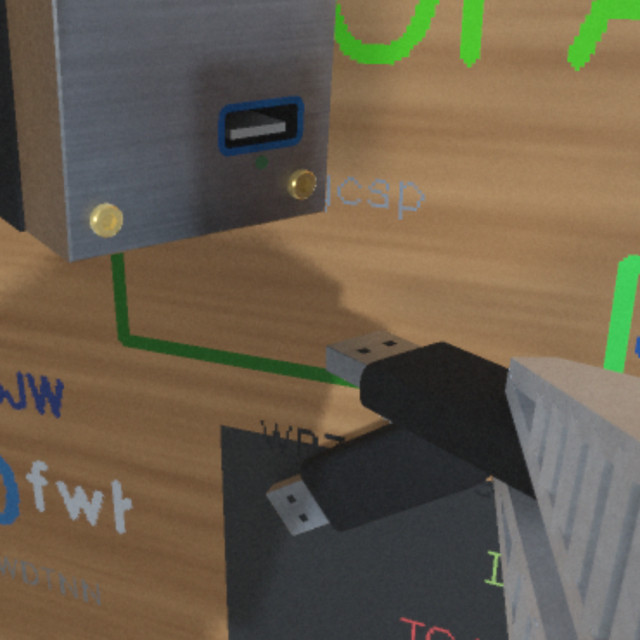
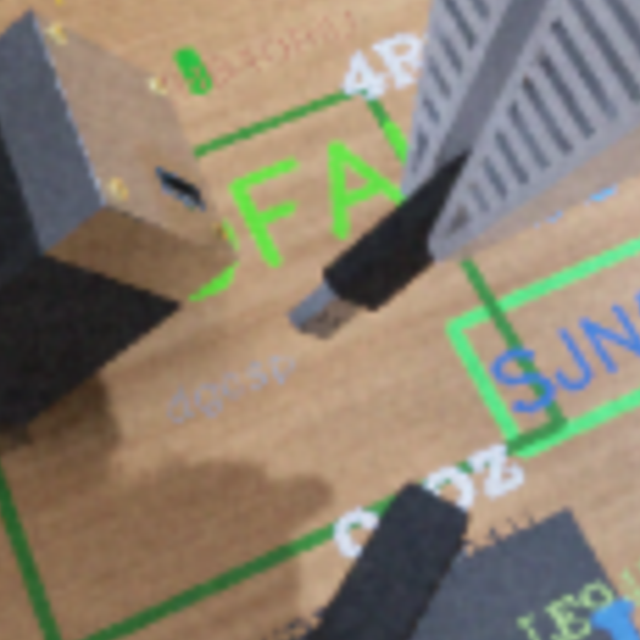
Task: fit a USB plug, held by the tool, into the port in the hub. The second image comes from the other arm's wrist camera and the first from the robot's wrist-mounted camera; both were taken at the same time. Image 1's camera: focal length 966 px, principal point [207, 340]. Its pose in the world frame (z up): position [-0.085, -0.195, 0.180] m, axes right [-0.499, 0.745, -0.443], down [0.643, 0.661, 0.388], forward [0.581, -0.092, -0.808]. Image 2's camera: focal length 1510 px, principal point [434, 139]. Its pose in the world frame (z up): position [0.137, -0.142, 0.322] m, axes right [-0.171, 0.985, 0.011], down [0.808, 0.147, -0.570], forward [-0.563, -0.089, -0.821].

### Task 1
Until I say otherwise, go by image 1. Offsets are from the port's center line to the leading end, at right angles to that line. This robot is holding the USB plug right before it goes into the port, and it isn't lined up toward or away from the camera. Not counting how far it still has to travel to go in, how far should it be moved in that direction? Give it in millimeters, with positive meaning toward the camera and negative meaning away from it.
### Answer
+31.7 mm
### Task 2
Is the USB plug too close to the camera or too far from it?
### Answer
Too far
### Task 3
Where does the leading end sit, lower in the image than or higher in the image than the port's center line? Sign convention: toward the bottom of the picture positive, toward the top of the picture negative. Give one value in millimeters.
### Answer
24.7
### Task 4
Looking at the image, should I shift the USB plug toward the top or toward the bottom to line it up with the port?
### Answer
Shift it toward the top of the image.
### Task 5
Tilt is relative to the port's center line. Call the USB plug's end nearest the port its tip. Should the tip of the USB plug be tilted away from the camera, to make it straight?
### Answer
No
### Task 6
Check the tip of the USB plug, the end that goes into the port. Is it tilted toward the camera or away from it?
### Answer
Away from it
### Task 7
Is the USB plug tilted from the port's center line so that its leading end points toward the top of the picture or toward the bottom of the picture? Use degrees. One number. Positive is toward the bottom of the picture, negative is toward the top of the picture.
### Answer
4
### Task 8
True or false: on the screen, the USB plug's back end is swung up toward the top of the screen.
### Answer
True
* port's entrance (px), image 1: [261, 125]
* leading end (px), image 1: [353, 349]
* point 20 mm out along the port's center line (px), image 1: [348, 156]
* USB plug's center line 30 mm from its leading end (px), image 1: [491, 414]
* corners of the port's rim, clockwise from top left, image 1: [225, 112], [298, 102], [296, 138], [224, 149]
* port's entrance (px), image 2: [181, 189]
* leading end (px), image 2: [306, 328]
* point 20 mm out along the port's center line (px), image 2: [251, 134]
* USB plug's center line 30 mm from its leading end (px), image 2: [412, 237]
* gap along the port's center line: 6.7 mm
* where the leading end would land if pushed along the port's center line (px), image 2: [281, 346]
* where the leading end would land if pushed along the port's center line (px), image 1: [328, 334]
